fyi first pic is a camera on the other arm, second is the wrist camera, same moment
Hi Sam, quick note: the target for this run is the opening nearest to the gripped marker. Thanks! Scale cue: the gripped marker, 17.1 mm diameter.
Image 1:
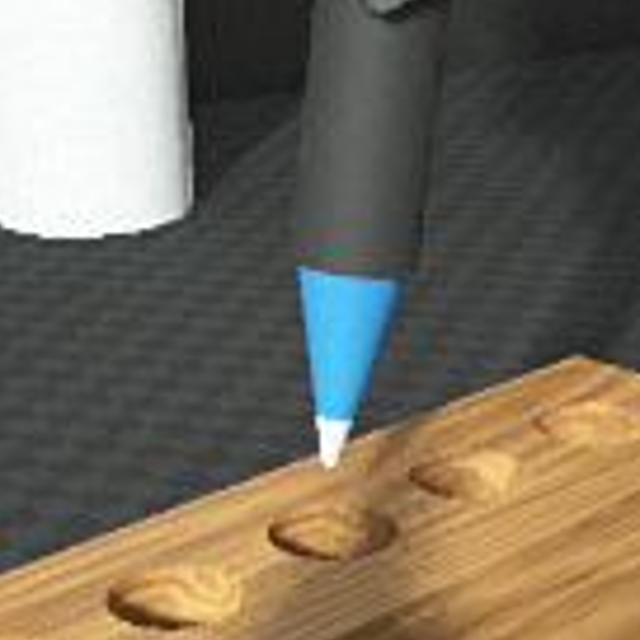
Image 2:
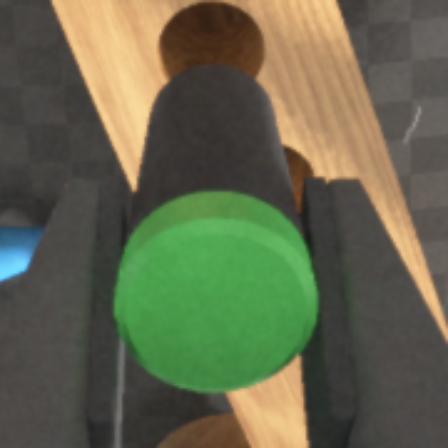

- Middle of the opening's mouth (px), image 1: [333, 531]
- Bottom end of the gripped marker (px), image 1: [329, 465]
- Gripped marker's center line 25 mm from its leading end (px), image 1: [350, 287]
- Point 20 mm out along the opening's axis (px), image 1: [330, 396]
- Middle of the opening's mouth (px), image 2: [211, 51]
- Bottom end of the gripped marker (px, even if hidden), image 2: [210, 74]
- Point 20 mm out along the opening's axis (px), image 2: [213, 98]
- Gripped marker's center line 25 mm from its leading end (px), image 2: [212, 117]
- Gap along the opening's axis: 9.9 mm
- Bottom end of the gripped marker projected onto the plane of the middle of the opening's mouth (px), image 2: [209, 52]
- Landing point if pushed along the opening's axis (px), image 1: [331, 531]
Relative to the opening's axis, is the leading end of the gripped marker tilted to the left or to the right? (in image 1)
Left
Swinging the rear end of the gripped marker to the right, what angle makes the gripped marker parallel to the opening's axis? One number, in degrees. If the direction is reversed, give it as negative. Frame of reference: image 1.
-7
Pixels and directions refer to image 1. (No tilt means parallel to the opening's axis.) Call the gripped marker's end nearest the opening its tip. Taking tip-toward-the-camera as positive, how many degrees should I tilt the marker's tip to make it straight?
-4 degrees
